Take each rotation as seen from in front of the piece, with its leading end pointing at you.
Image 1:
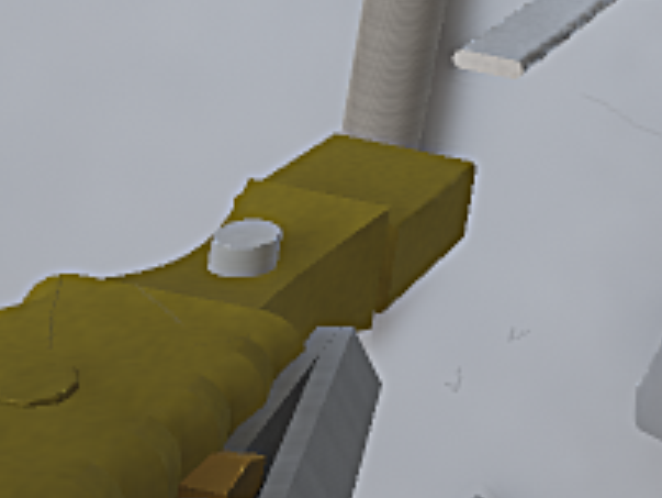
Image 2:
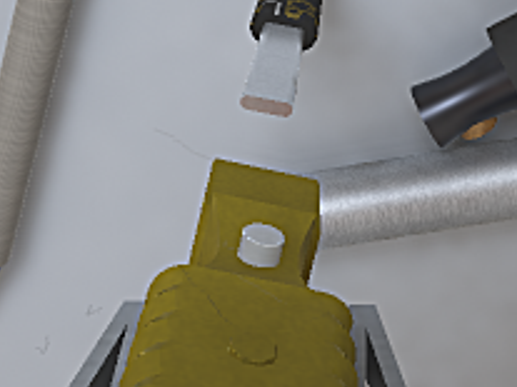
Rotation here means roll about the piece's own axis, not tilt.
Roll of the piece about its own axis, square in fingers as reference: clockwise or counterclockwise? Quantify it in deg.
Counterclockwise, 13 deg
